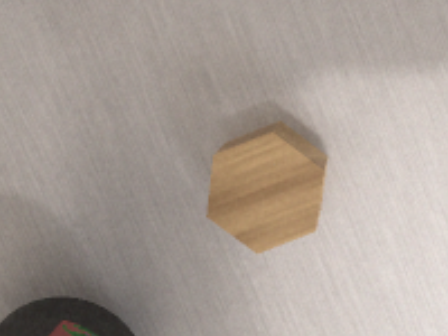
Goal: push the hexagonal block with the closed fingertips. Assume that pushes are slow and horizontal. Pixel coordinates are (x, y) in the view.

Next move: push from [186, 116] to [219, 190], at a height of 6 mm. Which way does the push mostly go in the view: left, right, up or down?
down

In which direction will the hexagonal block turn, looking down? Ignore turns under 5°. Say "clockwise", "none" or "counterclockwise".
counterclockwise
